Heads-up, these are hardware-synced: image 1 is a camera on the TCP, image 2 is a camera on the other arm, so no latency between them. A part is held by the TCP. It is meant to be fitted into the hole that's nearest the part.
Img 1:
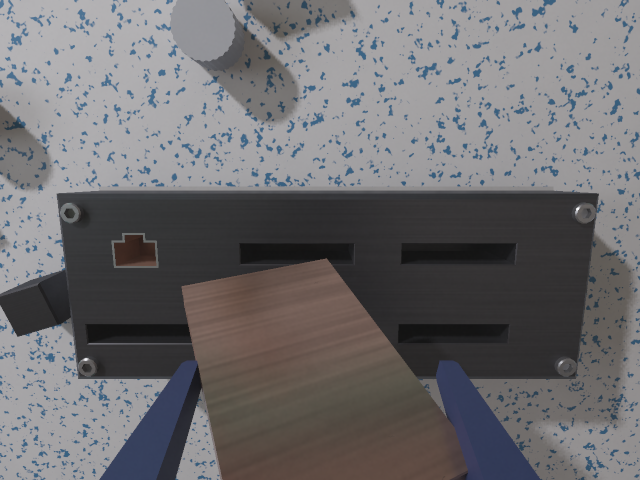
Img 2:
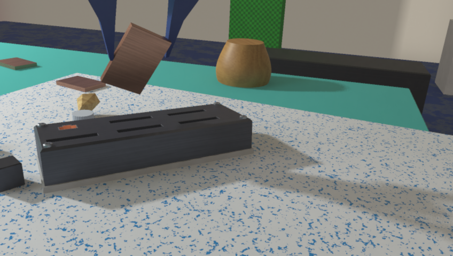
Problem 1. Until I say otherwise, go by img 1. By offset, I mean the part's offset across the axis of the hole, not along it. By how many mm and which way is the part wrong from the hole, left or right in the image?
6.8 mm left
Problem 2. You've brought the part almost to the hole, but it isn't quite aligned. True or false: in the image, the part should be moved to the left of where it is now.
False
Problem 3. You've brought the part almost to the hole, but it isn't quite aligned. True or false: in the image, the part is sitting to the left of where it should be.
True
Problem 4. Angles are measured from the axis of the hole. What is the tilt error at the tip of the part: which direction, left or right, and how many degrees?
Left, 24.1°
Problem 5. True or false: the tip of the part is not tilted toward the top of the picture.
False
